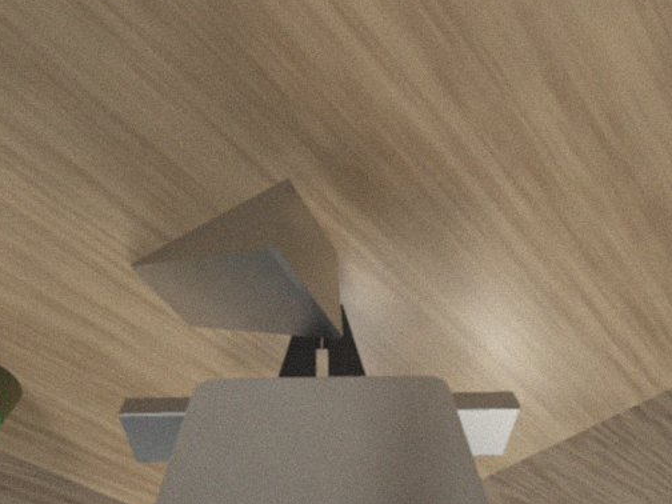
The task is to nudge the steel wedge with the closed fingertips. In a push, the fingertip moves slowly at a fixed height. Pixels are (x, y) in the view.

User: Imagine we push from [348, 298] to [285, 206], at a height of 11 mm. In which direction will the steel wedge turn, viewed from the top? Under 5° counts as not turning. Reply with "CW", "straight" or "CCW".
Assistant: CCW
